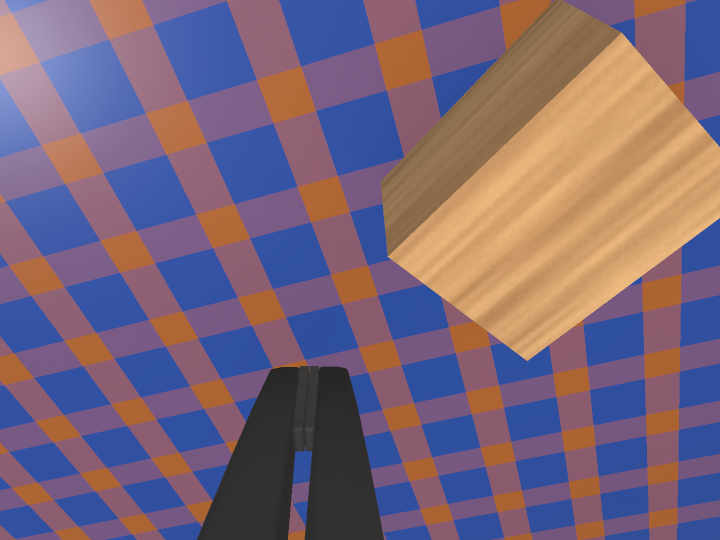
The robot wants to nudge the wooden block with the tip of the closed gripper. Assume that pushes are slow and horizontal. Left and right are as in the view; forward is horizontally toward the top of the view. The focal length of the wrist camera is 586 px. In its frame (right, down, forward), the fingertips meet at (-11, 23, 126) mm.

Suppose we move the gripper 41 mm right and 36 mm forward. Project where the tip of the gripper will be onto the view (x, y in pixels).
(527, 229)

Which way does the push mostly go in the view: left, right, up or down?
right

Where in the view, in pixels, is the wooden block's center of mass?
(541, 185)

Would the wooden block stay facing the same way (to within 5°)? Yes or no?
No

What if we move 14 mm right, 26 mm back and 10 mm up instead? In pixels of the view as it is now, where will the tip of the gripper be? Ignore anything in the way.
(373, 491)
